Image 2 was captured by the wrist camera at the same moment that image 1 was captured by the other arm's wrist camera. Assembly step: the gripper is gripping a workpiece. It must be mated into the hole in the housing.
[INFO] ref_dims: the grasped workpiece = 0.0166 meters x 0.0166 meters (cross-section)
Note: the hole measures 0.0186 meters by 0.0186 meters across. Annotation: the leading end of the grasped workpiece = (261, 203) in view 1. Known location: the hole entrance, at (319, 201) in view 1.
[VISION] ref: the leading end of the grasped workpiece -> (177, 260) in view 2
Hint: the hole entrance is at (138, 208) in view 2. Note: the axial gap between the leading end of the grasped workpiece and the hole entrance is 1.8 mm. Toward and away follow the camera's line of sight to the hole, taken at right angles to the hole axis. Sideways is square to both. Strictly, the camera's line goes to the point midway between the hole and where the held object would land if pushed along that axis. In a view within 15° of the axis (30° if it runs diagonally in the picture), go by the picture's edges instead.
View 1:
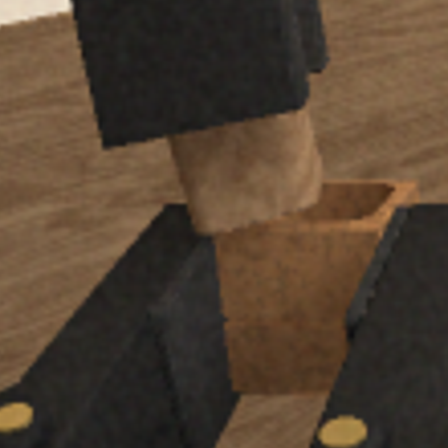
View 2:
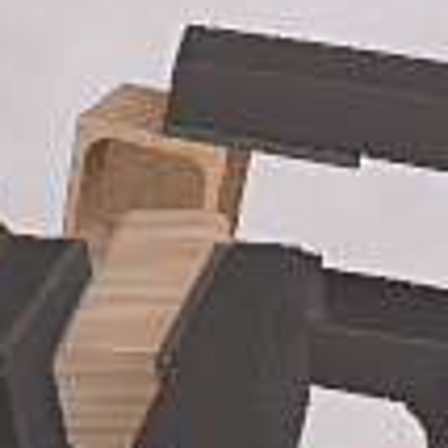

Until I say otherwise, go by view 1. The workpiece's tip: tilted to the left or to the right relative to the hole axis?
Right
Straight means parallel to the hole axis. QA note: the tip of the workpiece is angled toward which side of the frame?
Right
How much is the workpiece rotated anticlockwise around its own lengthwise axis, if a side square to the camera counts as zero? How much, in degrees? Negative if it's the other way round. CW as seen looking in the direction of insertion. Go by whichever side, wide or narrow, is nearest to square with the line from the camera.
-11
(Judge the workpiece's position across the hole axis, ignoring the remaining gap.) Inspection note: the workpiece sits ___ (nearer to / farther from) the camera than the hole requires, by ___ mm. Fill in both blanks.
Nearer to, 5.0 mm
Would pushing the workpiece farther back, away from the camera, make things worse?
No
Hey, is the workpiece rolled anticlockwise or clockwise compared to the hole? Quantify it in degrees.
12 deg anticlockwise
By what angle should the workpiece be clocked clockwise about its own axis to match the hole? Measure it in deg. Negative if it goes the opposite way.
+12
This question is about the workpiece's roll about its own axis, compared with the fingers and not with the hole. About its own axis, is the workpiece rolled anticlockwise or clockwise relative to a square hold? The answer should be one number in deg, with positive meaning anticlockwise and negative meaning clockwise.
0
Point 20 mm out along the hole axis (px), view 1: (309, 53)
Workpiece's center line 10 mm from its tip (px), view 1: (240, 131)
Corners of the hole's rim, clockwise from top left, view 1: (231, 221), (276, 183), (401, 183), (367, 221)
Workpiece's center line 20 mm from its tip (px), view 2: (147, 338)
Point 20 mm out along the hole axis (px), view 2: (95, 255)
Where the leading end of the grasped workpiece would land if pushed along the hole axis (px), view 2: (180, 255)
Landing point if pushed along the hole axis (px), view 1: (262, 217)
